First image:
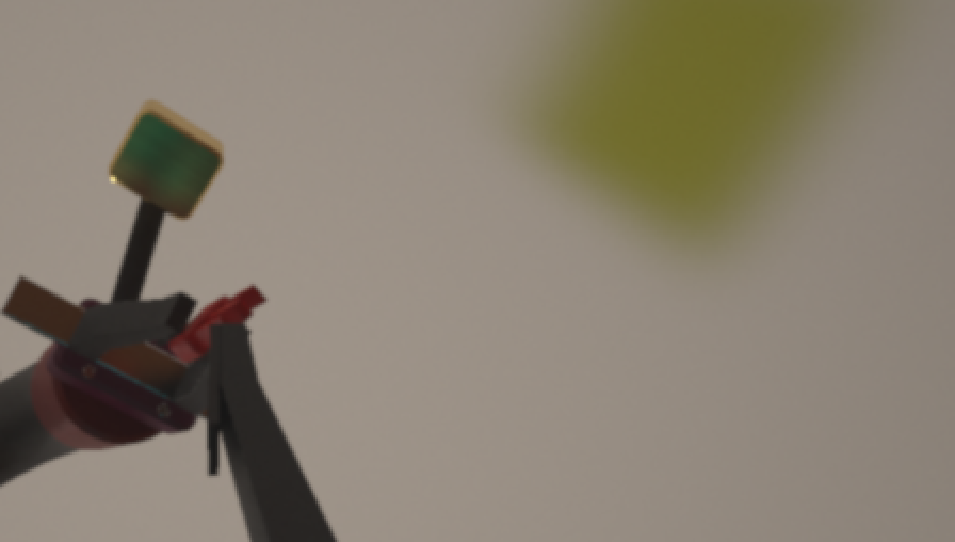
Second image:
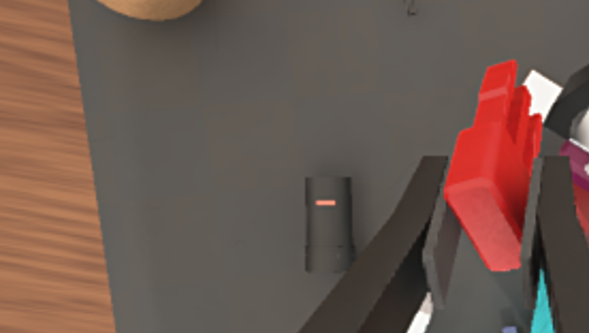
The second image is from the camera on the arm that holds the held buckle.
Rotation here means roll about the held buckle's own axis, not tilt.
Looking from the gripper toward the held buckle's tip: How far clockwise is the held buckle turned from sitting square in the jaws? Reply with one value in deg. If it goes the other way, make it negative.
-19

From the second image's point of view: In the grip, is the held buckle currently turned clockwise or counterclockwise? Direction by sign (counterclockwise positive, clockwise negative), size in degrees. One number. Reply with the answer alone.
19

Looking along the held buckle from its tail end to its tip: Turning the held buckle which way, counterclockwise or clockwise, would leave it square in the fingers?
clockwise

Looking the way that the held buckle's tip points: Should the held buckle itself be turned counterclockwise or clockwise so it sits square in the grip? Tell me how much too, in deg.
clockwise, 19°

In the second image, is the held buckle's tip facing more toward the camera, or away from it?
away
